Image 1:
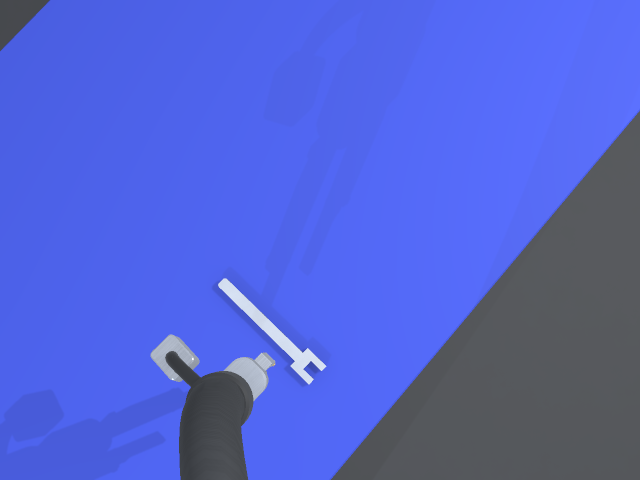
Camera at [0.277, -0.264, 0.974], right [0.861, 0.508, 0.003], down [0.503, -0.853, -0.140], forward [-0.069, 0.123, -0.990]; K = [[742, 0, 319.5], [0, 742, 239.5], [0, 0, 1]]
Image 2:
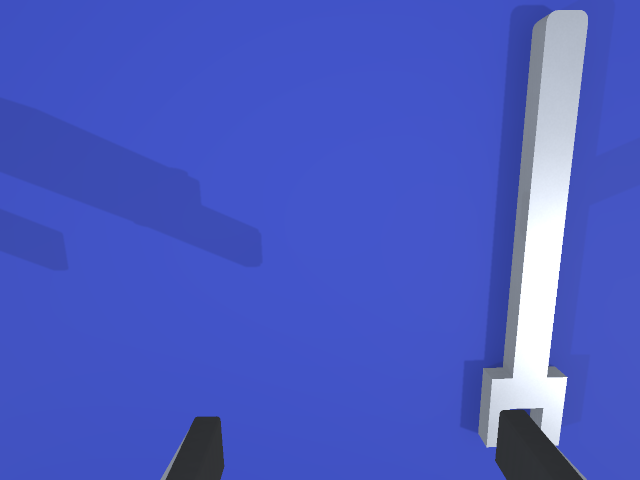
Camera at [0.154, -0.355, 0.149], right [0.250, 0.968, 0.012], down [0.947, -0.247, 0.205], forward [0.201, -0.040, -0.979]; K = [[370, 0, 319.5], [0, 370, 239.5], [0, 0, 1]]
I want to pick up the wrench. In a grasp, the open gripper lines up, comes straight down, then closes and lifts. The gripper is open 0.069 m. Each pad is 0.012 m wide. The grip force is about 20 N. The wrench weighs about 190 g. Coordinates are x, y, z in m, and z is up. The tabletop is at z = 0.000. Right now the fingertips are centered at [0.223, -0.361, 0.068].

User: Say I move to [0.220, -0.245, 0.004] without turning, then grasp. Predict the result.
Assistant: A finger hits the wrench on the way in.

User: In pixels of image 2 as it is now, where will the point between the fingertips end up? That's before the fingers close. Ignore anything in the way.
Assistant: [617, 254]

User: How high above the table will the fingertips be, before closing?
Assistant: 0.004 m

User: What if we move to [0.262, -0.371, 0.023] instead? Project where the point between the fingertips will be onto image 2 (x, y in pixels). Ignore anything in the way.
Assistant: [344, 442]

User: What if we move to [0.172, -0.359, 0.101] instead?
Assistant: [318, 299]
